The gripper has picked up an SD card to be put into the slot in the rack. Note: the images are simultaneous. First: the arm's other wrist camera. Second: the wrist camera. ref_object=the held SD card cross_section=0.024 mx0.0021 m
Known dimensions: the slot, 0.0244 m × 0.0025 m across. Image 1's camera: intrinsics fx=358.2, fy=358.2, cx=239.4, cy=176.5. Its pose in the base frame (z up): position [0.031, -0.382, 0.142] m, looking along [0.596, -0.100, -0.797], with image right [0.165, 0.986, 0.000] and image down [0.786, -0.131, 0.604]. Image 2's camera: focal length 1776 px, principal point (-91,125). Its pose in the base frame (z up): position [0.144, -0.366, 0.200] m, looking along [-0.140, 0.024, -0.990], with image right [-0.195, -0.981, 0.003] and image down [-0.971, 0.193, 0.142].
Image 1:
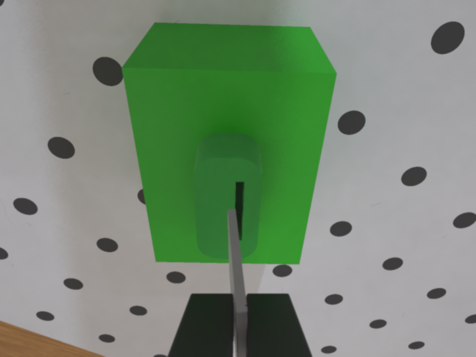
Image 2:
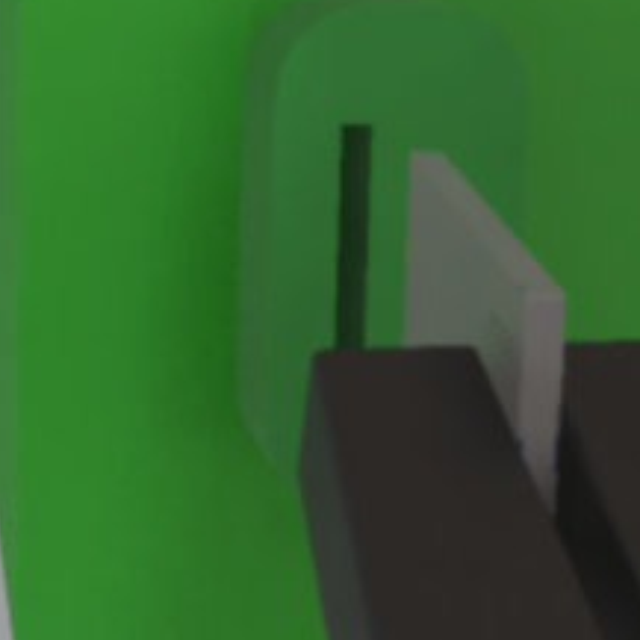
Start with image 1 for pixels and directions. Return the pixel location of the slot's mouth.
(238,212)

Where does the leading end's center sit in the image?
(232,242)

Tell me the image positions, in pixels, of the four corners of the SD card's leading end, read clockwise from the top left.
(227,208), (235,208), (236,272), (229,273)

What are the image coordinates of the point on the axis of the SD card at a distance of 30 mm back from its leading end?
(241,340)

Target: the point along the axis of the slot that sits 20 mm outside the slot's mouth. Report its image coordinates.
(238,264)

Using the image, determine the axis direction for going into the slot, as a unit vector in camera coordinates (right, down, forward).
[0.00, -0.60, 0.80]

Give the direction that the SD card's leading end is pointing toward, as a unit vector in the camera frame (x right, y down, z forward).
[-0.08, -0.53, 0.84]

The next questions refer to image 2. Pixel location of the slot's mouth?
(351,274)

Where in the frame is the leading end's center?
(419,310)

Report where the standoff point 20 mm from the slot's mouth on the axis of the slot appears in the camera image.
(424,340)

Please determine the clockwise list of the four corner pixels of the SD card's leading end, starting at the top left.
(410,151), (439,150), (428,462), (400,462)

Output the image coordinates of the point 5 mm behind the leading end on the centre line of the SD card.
(434,333)

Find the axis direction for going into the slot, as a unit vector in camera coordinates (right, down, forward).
[0.00, -0.14, 0.99]

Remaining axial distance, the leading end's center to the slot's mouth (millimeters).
12 mm

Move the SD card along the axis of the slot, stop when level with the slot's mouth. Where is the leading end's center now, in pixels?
(375,272)

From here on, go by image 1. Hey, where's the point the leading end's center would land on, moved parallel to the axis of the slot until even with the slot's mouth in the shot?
(232,213)

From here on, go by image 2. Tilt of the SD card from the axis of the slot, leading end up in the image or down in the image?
Up

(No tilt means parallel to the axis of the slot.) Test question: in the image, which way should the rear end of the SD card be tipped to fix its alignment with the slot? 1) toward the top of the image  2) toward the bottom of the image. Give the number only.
1

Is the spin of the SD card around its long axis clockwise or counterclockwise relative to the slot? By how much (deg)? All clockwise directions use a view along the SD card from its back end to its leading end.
Counterclockwise, 1.6°

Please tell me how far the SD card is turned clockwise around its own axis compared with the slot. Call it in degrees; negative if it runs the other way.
-1.6

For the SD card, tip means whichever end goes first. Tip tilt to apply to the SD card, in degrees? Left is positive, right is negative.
+4.6°

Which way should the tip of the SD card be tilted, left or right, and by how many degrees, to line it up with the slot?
Left, 4.6 degrees

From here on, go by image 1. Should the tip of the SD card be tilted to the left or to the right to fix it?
The tip should be tilted to the right.
